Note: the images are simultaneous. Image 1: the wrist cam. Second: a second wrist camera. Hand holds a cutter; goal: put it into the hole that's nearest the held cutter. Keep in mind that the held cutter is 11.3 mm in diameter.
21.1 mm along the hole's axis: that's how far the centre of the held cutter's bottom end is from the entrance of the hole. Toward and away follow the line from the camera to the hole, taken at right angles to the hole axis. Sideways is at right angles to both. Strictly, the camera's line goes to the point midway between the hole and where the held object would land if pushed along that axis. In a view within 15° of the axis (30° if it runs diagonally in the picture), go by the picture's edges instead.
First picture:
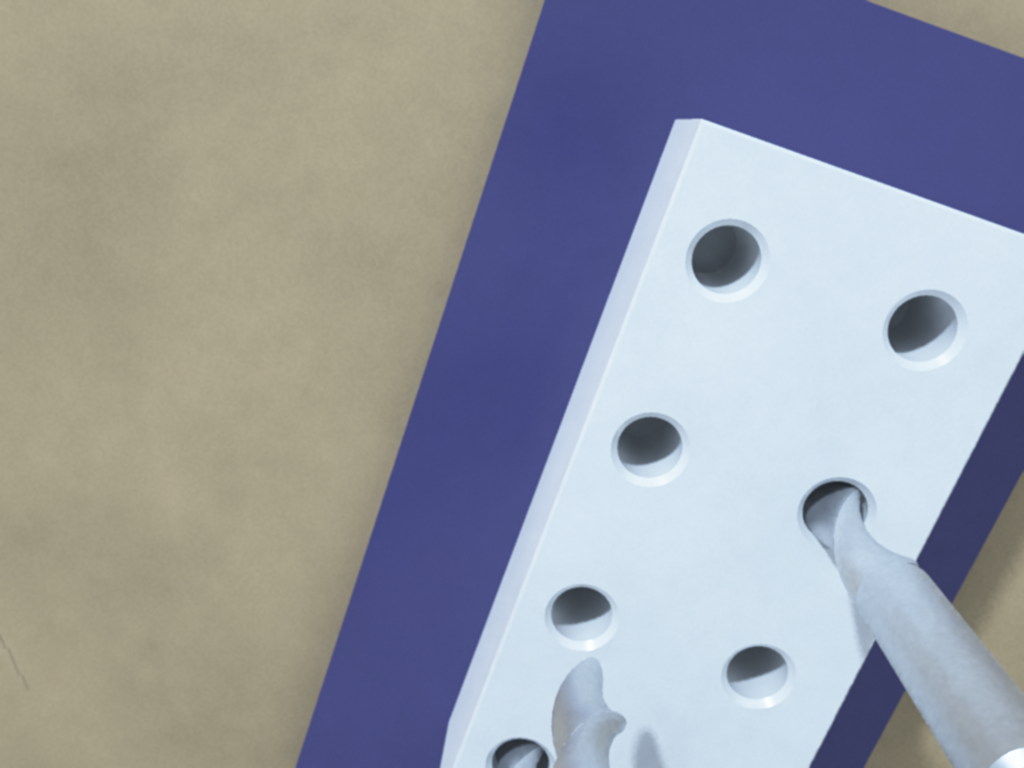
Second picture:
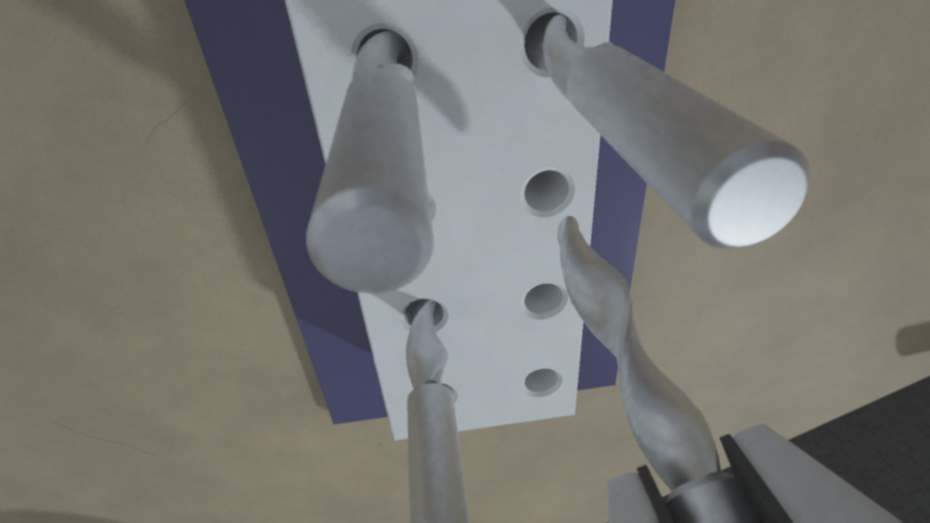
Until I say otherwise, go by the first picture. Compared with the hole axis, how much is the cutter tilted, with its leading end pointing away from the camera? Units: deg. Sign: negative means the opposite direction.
16
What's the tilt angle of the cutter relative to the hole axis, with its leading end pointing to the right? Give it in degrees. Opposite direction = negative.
0
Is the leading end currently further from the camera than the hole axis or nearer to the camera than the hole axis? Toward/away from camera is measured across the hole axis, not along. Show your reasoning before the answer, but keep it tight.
The first picture: leading end at [587, 689], hole at [581, 617]
The second picture: leading end at [568, 233], hole at [547, 193]
Let g be the gap along the axis, d the offset away from the first picture's camera, and s the offset to the right in the first picture
s ≈ 0.5 mm
In the first picture it looks 11.7 mm out along the axis: 0.5 g + 0.87 d = 11.7
In the second picture it looks 9.7 mm out along the axis: 0.52 g - 0.85 d - 0.07 s = 9.7
Solving: g = 21.0 mm, d = 1.4 mm
=> Further
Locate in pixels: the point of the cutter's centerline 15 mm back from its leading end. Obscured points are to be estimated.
[588, 721]
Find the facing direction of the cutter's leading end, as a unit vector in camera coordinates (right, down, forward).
[0.07, 0.01, 1.00]
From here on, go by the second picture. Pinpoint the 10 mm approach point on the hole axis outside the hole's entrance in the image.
[558, 212]
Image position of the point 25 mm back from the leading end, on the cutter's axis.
[617, 327]
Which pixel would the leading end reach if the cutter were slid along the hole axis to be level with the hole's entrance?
[544, 190]
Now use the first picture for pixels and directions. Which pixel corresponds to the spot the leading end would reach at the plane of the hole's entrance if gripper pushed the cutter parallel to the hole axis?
[584, 623]
